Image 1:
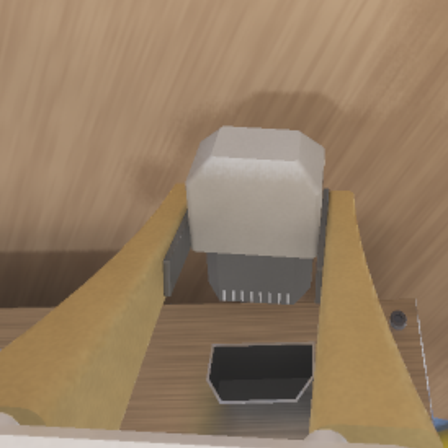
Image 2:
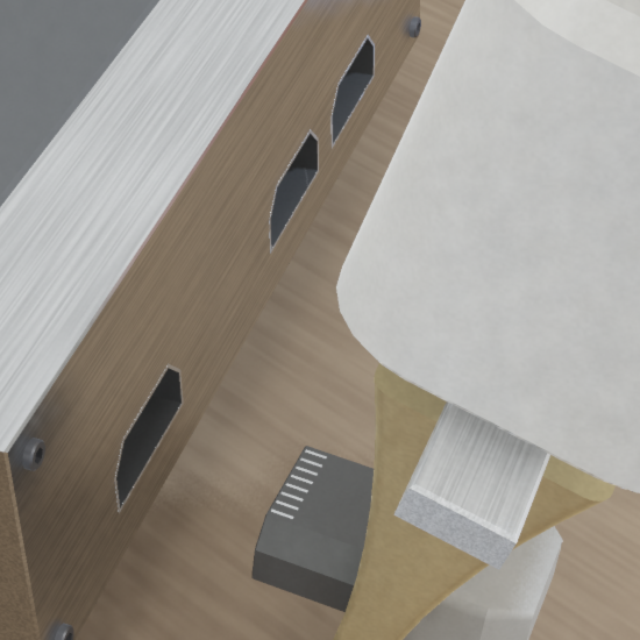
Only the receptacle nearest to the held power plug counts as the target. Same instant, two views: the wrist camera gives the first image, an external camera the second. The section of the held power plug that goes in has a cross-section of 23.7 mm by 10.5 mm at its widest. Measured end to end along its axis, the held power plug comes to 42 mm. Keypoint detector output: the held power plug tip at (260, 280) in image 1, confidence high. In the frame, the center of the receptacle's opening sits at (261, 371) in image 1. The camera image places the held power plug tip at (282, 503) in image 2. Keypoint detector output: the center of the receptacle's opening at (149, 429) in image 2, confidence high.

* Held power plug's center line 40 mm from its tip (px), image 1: (257, 150)
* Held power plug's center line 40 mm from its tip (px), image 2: (531, 590)
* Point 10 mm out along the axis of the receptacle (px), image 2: (208, 444)
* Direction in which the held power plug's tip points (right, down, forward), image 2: [-0.92, -0.30, 0.25]
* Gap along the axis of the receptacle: 21.8 mm
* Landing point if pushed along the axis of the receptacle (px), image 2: (153, 469)
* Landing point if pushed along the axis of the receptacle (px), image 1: (264, 329)
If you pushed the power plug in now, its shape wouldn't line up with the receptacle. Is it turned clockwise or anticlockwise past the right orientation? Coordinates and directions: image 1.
It's turned clockwise past it.
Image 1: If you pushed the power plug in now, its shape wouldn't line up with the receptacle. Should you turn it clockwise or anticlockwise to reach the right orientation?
Turn it anticlockwise.
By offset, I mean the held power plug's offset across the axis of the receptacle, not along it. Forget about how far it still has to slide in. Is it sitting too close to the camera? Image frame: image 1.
No
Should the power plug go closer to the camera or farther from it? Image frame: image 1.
Closer
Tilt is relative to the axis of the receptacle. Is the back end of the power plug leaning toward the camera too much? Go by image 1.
No
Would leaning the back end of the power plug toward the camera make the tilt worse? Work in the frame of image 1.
No
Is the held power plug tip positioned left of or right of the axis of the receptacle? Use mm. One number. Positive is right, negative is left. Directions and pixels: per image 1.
+1.6
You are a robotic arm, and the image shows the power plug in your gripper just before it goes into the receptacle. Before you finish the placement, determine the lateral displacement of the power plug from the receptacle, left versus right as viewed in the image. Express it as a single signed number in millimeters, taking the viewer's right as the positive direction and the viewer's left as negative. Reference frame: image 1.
+1.6 mm
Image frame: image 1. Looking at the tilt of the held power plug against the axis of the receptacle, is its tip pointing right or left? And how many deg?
Left, 2.4°
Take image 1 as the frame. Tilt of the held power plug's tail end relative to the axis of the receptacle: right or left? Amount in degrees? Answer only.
Right, 2.4°
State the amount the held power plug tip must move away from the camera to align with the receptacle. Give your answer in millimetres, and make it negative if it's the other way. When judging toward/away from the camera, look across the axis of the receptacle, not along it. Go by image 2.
-6.9
